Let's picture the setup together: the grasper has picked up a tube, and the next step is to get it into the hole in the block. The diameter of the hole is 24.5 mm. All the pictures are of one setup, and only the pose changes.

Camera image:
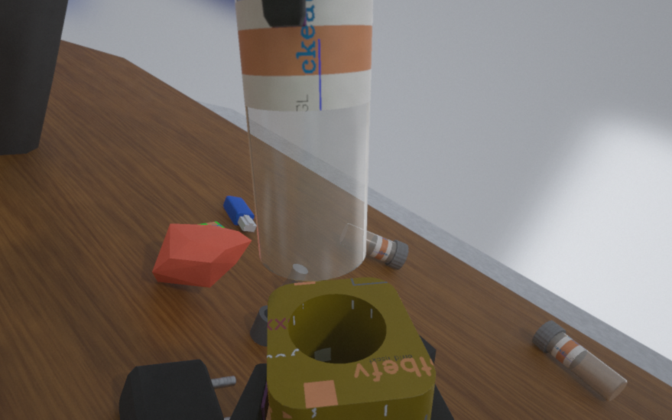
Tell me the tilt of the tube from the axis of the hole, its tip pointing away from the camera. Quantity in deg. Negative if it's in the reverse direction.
0
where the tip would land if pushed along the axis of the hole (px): (315, 329)

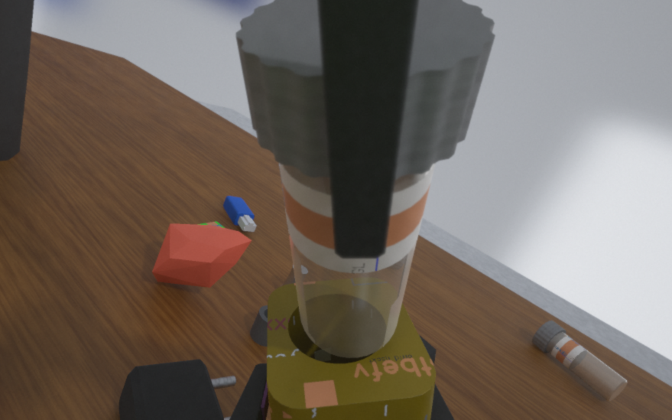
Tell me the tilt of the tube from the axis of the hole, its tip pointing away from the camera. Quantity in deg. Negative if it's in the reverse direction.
22
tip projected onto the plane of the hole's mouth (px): (348, 324)
